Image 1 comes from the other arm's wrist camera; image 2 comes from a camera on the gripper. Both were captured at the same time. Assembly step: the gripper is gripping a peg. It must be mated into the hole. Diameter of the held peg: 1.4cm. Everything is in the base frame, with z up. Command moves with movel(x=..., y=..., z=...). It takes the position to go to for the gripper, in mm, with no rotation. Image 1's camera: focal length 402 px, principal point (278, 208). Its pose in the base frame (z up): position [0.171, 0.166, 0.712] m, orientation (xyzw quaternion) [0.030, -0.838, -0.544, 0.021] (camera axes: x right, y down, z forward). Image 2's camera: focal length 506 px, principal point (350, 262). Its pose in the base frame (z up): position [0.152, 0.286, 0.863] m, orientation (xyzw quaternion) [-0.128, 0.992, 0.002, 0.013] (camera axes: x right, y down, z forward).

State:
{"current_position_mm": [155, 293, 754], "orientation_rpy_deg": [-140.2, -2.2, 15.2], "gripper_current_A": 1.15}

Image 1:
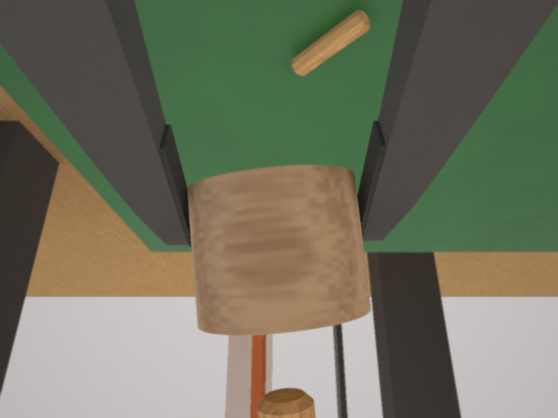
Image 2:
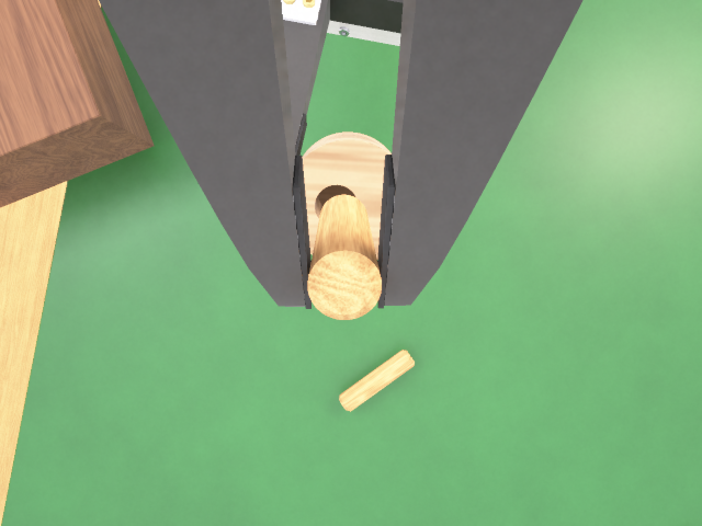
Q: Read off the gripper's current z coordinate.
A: 754

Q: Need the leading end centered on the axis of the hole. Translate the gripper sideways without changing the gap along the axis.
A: movel(x=157, y=294, z=754)

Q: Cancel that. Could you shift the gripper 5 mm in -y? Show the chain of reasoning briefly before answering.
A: Now at [155, 293, 754]
Move by [0, -5, 0]
x: 155 + 0 = 155
y: 293 - 5 = 288
z: 754 + 0 = 754
So: movel(x=155, y=288, z=754)

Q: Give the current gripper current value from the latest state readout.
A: 1.15 A
